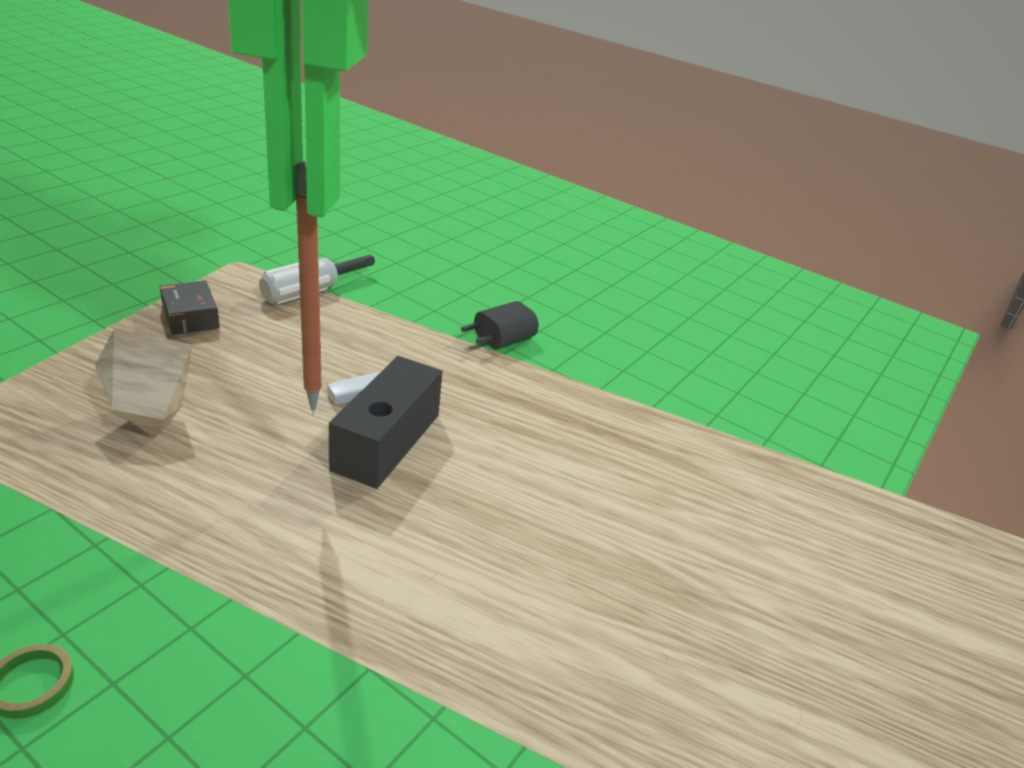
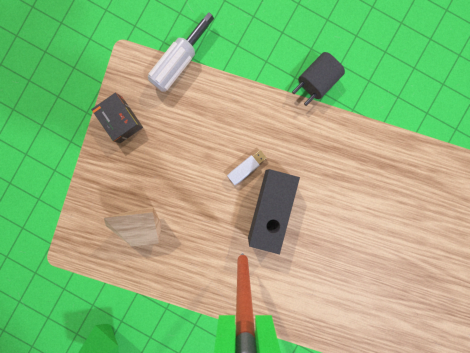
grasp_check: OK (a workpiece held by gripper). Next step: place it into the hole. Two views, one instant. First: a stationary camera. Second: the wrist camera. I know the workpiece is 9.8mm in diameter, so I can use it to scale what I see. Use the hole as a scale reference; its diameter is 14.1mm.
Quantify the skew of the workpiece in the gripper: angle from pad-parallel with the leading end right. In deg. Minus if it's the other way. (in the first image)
1
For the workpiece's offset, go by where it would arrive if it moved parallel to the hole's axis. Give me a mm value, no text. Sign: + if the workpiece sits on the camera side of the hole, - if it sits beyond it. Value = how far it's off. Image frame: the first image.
15
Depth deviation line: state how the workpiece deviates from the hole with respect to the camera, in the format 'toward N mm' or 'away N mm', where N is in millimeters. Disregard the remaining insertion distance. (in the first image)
toward 15 mm
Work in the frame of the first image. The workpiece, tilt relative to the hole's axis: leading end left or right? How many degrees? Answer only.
0°
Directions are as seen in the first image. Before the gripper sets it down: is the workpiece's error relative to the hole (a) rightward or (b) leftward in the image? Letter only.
b
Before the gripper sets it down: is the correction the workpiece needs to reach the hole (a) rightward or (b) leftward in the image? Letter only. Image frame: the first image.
a
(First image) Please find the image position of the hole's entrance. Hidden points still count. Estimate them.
[380, 408]
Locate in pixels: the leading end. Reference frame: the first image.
[313, 415]
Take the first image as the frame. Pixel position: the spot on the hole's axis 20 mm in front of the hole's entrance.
[381, 381]
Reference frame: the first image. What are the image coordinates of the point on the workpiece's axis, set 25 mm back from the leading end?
[312, 379]
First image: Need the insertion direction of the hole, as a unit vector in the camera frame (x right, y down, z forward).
[-0.12, 0.81, 0.57]
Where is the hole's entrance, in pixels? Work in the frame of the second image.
[273, 226]
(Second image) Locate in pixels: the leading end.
[242, 253]
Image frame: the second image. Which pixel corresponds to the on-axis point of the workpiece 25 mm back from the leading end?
[242, 261]
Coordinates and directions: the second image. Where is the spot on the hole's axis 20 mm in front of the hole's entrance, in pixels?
[276, 230]
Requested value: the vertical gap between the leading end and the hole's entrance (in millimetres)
7 mm
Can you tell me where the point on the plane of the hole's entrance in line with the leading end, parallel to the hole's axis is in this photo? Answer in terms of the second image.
[242, 250]
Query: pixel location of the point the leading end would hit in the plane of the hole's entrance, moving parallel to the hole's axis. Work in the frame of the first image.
[313, 425]
